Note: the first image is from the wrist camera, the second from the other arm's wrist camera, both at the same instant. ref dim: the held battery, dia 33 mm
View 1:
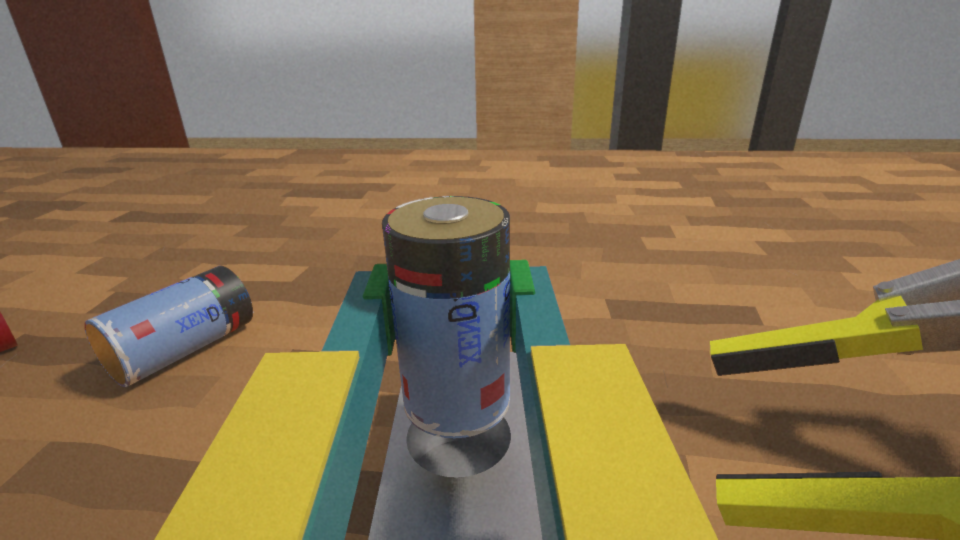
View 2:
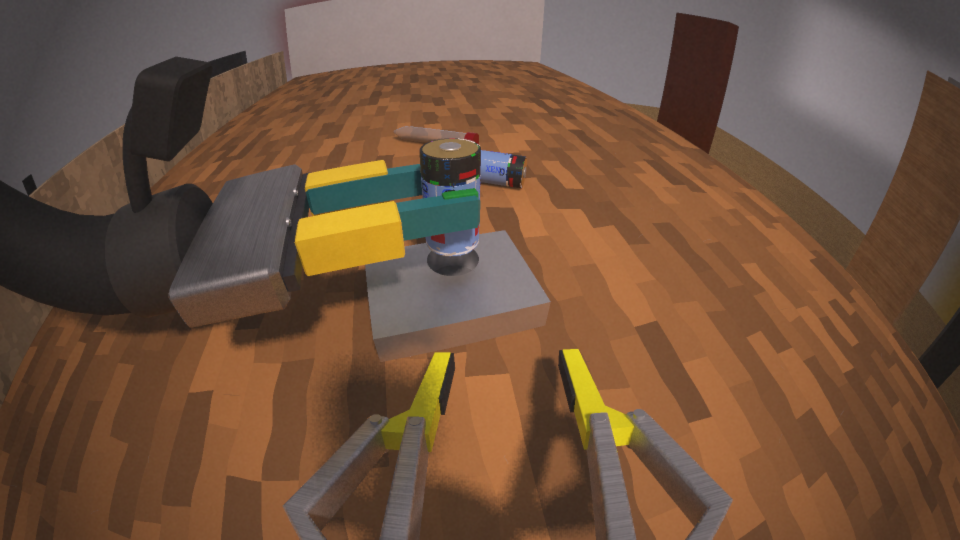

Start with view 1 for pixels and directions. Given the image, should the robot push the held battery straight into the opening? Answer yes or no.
Yes. It's lined up and straight, so guide it straight in.
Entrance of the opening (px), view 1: (458, 434)
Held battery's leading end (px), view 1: (456, 399)
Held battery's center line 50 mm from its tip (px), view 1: (448, 254)
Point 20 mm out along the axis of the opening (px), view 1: (456, 386)
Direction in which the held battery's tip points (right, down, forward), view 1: [0.04, 0.89, 0.45]
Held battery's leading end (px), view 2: (452, 240)
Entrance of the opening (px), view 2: (452, 258)
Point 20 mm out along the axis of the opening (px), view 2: (452, 233)
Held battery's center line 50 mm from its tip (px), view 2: (450, 166)
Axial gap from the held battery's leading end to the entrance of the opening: 14.7 mm
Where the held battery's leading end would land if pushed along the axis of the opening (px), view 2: (452, 258)
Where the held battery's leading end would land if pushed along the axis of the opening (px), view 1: (458, 434)
